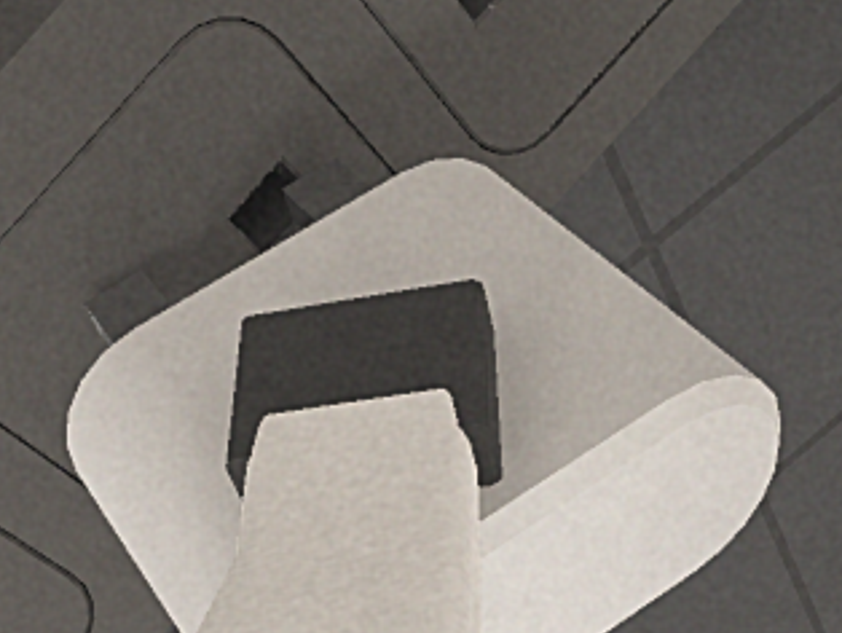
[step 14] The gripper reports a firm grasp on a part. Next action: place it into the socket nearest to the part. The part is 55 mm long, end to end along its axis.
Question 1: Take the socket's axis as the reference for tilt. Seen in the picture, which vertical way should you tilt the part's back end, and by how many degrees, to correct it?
Up, 12°
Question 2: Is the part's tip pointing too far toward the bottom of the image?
No
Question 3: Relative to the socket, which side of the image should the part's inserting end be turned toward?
Right
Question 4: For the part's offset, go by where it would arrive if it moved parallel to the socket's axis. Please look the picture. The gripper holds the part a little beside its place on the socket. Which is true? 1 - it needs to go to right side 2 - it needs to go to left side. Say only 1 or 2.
2
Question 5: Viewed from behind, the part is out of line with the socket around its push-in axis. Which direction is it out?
Clockwise
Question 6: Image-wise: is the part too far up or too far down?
Too far up
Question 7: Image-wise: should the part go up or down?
Down
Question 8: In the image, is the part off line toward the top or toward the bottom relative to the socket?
Toward the top
